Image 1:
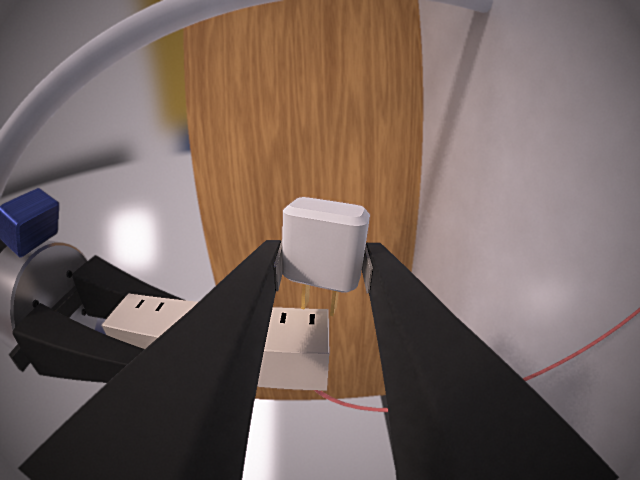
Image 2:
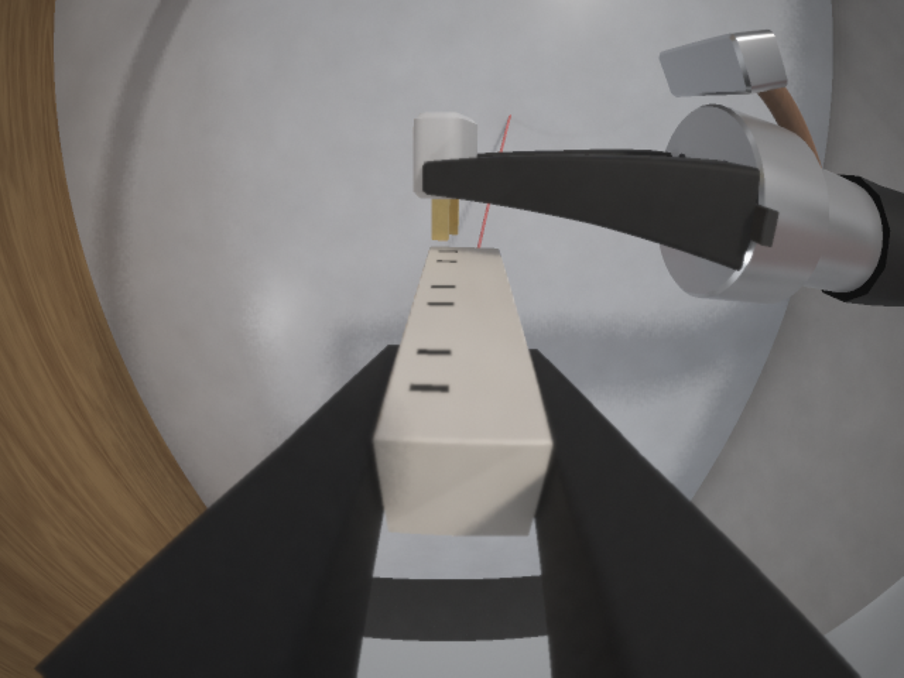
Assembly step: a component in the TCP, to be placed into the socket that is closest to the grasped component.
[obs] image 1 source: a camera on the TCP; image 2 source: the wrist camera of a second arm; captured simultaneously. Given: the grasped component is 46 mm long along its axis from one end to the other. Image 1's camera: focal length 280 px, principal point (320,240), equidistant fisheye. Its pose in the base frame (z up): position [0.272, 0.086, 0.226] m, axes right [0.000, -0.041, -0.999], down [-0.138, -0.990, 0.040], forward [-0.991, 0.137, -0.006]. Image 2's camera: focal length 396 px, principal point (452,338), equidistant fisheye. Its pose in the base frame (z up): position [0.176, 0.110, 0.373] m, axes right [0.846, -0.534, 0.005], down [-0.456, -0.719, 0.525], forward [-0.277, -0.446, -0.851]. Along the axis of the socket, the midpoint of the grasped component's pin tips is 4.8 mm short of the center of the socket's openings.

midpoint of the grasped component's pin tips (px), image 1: (319,308)
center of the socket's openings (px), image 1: (297,318)
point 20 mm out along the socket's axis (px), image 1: (296,280)
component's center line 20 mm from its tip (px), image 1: (322,269)
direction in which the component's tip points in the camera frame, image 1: [-0.07, 0.90, 0.43]
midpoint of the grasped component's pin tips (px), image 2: (445,237)
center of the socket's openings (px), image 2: (447,256)
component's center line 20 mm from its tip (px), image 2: (446,185)
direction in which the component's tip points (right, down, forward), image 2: [-0.02, 0.90, 0.44]
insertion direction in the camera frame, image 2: [-0.02, 0.88, 0.48]
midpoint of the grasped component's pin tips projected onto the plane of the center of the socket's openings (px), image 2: (445,249)
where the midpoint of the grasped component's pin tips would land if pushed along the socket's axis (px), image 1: (318,317)

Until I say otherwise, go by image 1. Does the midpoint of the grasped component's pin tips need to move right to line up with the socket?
no

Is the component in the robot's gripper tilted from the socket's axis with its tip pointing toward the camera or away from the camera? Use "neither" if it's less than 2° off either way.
neither

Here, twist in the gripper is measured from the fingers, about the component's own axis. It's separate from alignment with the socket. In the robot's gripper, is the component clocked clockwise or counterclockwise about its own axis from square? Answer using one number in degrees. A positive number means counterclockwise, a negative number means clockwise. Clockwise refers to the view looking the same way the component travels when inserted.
-15

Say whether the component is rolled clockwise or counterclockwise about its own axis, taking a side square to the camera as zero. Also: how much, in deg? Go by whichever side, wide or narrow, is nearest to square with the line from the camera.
13° clockwise

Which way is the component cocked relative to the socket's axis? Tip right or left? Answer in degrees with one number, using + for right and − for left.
-3

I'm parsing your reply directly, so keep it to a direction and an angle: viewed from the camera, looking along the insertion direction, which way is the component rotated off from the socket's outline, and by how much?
clockwise 15°

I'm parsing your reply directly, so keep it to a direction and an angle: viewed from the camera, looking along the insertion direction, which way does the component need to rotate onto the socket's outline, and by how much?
counterclockwise 15°
